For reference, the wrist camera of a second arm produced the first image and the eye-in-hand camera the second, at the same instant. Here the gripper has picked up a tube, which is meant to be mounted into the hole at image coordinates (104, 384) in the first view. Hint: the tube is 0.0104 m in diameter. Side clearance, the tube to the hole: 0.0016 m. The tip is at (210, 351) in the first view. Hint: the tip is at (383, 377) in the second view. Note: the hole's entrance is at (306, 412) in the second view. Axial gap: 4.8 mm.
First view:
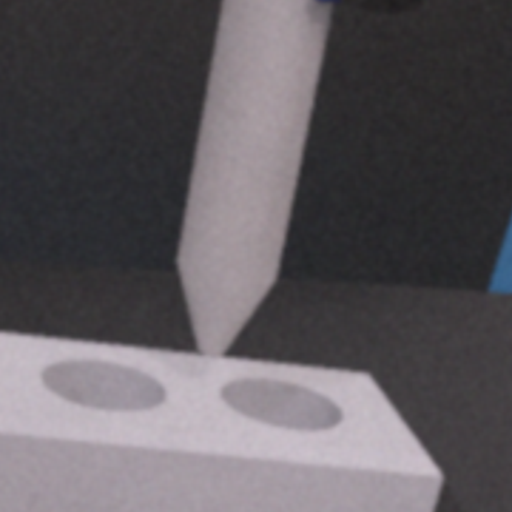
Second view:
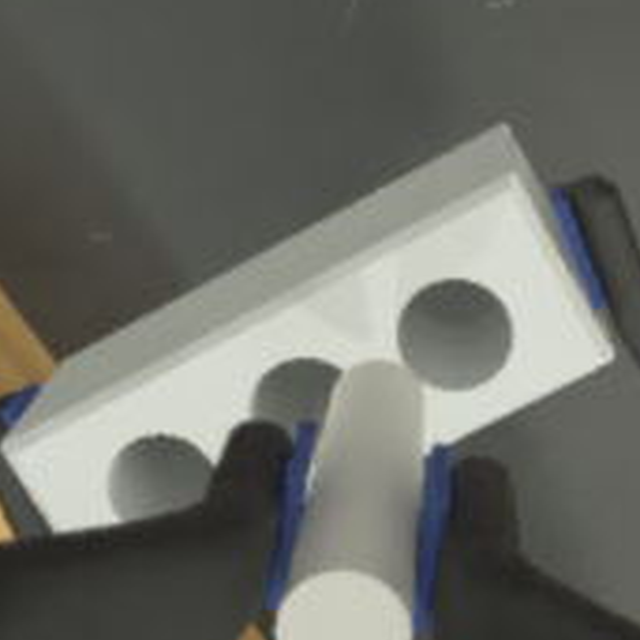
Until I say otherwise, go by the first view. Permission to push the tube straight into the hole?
No. Move the tube 10.6 mm to the left and 3.0 mm nearer to the camera. Then push it straight in.
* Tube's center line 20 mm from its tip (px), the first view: (245, 170)
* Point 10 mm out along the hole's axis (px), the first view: (118, 296)
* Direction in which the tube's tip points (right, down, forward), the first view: [-0.15, 0.92, 0.36]
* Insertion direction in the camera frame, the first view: [-0.15, 0.92, 0.37]
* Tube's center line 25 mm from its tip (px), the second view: (370, 458)
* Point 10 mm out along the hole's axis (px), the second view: (298, 443)
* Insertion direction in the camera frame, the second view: [0.03, -0.27, 0.96]
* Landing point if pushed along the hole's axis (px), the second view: (385, 364)
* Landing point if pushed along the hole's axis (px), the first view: (202, 391)
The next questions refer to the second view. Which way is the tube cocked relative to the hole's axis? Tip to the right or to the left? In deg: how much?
0°
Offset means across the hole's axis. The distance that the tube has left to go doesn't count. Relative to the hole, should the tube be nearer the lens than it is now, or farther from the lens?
Farther
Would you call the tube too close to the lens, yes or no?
Yes
